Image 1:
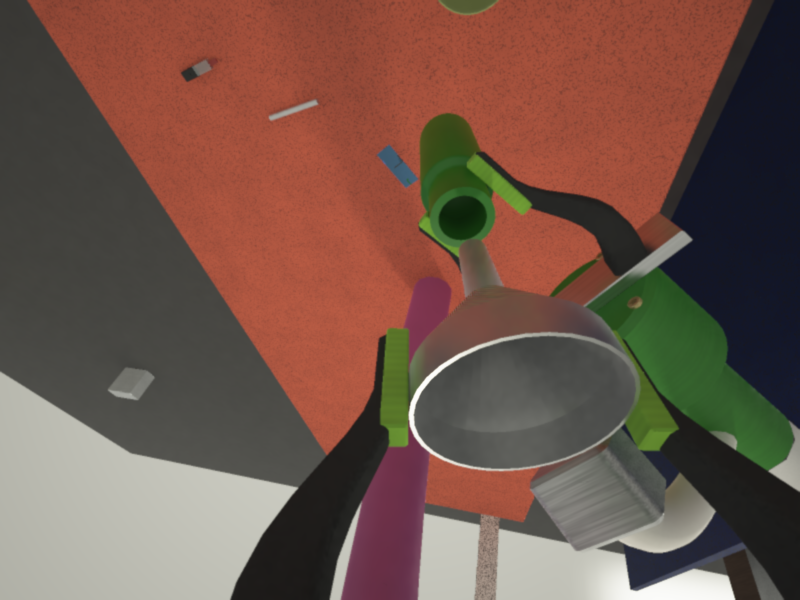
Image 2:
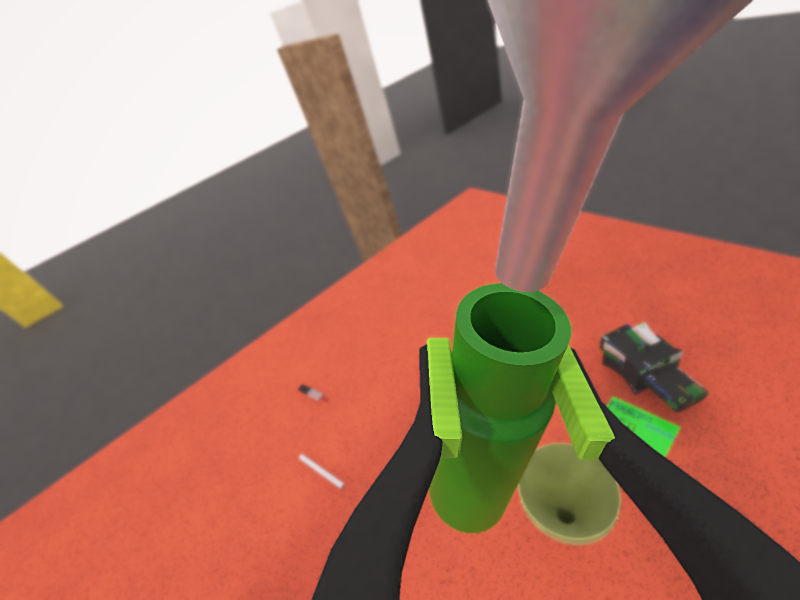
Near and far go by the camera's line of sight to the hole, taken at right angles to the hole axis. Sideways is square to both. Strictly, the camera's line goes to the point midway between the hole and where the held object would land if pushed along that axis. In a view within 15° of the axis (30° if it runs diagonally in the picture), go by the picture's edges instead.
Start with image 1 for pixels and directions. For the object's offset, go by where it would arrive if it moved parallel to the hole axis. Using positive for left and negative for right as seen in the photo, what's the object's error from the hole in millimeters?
-0.9 mm

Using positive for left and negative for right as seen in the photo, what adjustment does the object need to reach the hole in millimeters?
+0.9 mm

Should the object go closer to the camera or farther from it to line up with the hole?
Closer

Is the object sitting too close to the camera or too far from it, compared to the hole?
Too far

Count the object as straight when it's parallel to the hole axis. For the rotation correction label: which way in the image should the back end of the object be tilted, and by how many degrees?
Left, 2°

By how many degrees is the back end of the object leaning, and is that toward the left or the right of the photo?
2°, toward the right.
